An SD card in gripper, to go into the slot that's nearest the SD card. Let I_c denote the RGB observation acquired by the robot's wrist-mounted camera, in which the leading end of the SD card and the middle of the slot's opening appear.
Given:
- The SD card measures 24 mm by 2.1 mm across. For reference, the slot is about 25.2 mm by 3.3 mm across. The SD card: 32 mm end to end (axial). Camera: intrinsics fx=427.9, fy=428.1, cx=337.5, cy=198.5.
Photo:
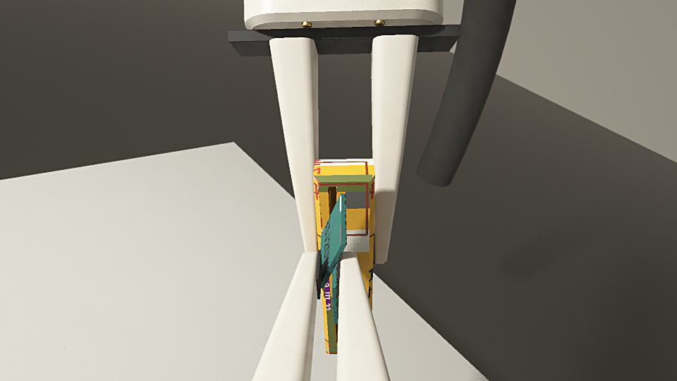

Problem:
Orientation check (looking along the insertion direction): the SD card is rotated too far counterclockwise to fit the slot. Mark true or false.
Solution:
False
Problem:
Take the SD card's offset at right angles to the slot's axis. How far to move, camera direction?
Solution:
2.1 mm away from the camera.
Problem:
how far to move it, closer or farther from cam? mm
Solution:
farther, 2.1 mm
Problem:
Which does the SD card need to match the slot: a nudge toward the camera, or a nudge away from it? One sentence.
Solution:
It needs a nudge away from the camera.
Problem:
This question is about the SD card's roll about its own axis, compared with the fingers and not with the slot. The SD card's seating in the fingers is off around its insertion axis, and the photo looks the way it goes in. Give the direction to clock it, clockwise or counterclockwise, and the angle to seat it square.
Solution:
counterclockwise, 23°
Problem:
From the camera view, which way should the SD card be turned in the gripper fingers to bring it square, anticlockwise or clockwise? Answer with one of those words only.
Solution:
anticlockwise
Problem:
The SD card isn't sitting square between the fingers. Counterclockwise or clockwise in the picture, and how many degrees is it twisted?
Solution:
Clockwise, 23°
